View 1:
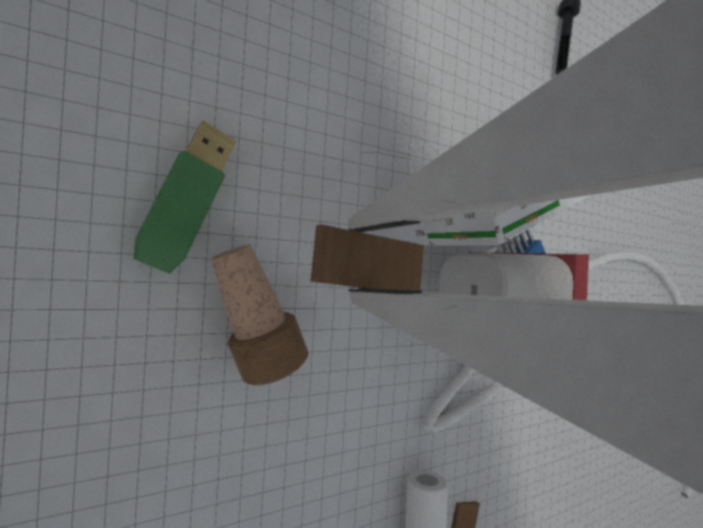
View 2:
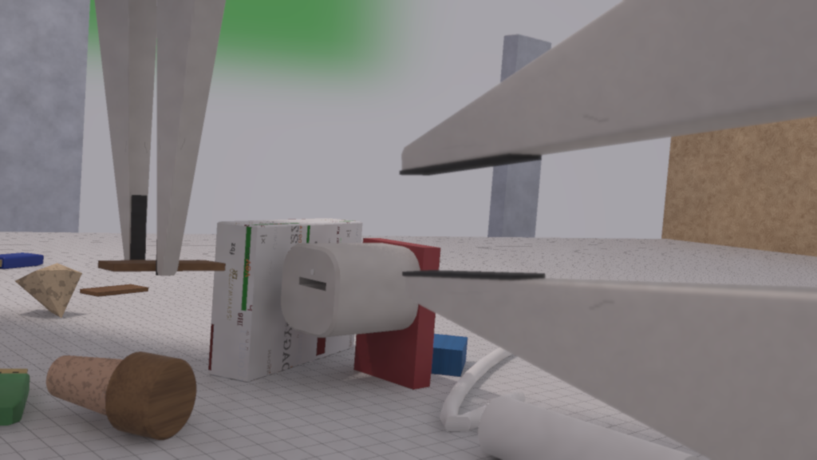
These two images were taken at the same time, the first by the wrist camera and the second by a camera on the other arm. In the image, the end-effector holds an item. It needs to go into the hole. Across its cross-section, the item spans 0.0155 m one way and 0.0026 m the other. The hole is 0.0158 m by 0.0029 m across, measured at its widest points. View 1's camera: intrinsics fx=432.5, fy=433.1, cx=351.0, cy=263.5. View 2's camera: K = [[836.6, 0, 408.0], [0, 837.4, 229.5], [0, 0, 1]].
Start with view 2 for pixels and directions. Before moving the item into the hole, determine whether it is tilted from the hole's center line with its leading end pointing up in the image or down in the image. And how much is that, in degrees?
down, 1 degree
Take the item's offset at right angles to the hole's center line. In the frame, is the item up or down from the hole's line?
It's up from the line in the frame.
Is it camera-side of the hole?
No.
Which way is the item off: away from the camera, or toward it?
away
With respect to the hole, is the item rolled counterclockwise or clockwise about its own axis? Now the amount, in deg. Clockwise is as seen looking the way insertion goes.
counterclockwise, 3 degrees
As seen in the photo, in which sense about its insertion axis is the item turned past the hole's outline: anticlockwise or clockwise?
anticlockwise
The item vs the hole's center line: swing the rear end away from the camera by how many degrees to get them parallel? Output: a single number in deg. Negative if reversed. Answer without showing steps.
-6
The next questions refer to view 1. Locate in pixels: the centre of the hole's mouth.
[473, 306]
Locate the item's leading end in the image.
[419, 269]
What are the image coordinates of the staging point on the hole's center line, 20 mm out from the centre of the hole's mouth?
[433, 308]
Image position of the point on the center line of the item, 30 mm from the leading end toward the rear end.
[339, 256]
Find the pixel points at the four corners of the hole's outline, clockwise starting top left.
[471, 284], [477, 285], [475, 328], [469, 327]
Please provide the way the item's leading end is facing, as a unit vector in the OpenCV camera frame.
[0.83, 0.13, 0.54]
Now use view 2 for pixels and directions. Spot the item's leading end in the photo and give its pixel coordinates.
[215, 265]
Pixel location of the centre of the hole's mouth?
[312, 283]
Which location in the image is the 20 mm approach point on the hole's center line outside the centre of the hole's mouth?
[265, 285]
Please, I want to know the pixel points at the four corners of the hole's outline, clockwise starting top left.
[299, 276], [326, 282], [325, 291], [298, 284]
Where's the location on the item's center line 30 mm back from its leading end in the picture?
[129, 265]
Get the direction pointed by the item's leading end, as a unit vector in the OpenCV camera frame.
[0.79, 0.02, 0.61]
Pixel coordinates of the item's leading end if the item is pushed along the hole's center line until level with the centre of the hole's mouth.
[291, 263]
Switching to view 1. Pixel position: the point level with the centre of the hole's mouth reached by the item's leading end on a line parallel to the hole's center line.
[487, 270]
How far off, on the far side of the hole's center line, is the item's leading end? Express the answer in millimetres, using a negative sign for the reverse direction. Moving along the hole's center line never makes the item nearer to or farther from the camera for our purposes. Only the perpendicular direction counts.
-7
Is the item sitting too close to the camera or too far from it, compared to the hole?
Too close
